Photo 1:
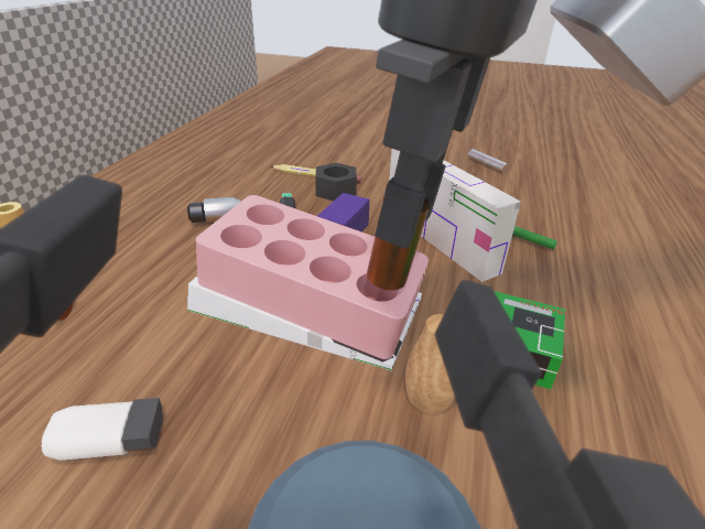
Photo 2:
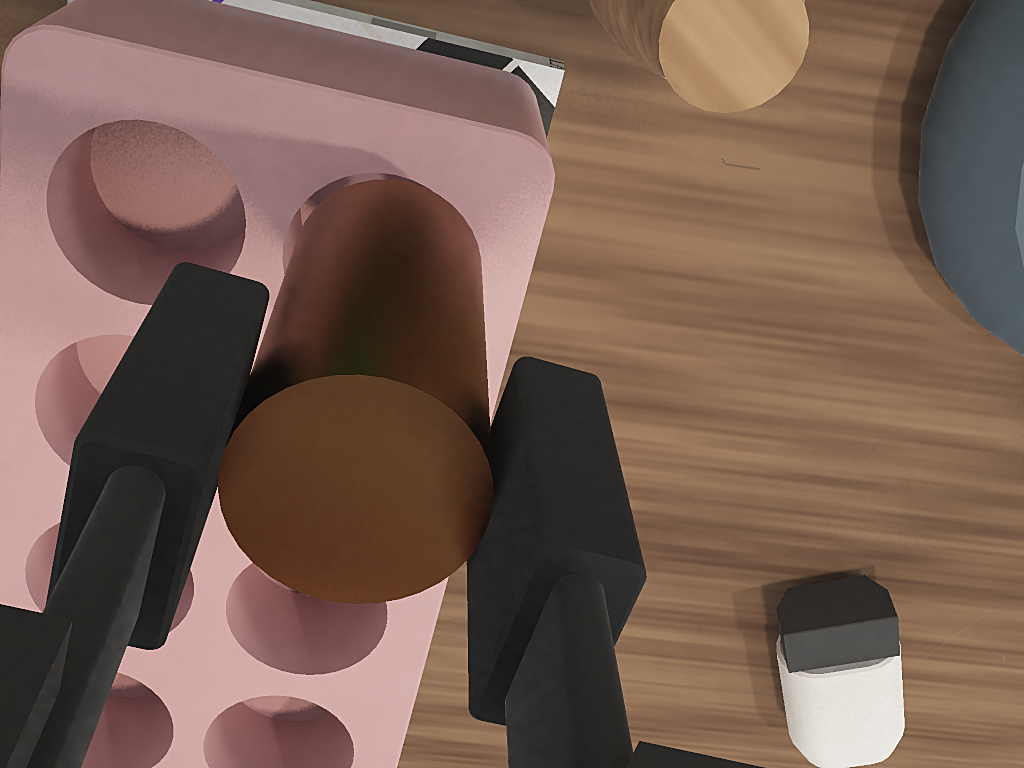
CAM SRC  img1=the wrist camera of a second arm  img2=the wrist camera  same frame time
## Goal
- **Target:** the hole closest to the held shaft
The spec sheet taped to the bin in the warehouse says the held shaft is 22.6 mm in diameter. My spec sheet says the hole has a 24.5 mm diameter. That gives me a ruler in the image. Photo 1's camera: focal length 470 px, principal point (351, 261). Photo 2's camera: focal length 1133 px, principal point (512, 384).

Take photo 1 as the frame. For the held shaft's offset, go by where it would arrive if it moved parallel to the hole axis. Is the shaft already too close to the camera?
Yes
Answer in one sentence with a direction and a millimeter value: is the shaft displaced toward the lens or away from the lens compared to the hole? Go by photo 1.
It is displaced 1.6 mm toward the lens.
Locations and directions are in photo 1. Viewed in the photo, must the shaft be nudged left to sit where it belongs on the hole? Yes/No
Yes
